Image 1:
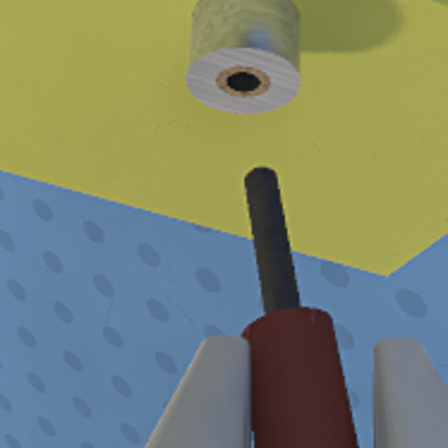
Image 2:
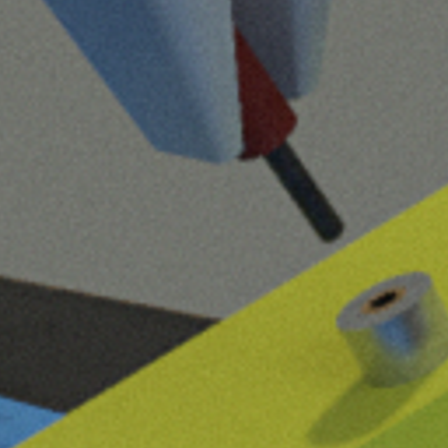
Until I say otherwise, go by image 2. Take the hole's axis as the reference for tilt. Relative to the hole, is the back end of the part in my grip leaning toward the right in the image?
No

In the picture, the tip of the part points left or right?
right

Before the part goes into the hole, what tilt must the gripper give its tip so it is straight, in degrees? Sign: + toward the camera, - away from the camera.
+9°

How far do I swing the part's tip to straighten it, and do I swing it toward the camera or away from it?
9°, toward the camera

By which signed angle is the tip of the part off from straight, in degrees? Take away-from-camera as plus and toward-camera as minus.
+9°

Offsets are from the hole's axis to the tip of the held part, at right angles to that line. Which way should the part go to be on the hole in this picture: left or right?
right

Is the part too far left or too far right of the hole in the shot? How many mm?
Left, 1.9 mm

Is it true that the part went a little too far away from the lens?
No
